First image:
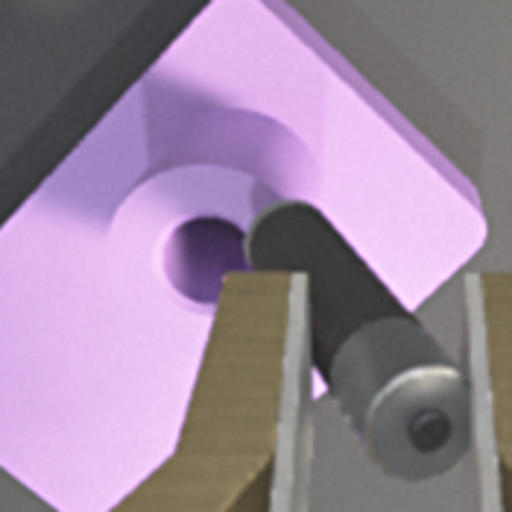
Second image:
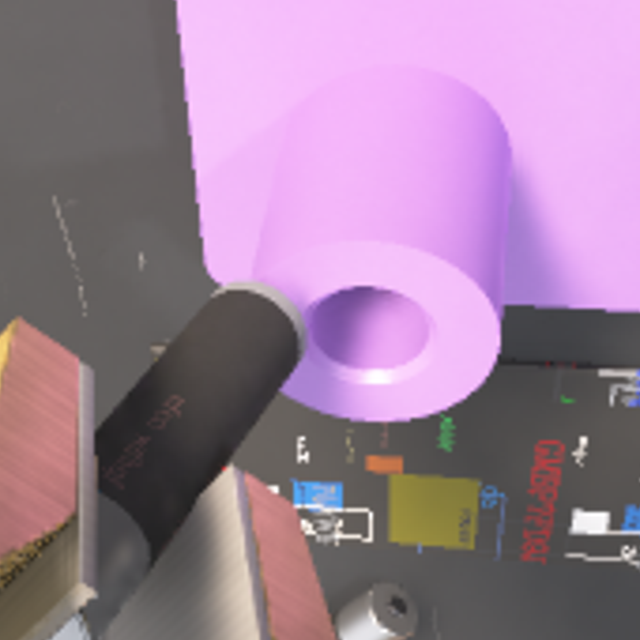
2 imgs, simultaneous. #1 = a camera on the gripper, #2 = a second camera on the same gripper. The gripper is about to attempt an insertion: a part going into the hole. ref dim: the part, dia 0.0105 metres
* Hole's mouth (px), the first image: [208, 264]
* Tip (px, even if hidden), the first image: [288, 240]
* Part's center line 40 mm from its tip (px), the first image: [409, 403]
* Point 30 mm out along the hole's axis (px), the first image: [162, 383]
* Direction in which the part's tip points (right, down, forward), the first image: [-0.33, -0.32, 0.89]
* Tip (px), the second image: [257, 327]
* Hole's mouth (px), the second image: [367, 337]
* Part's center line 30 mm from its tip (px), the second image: [113, 509]
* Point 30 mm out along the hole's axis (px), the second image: [330, 591]
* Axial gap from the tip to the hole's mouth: 3 mm
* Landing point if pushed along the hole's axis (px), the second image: [262, 302]
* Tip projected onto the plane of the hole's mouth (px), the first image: [290, 229]

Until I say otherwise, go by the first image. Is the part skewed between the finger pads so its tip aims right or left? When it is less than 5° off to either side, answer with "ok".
Left

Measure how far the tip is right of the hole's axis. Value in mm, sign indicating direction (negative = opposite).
+8

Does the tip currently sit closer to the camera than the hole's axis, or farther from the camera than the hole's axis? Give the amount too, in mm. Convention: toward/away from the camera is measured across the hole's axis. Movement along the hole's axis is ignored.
Closer, 7 mm

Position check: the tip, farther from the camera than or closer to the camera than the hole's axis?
Closer

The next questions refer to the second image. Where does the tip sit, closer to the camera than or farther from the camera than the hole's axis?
Closer
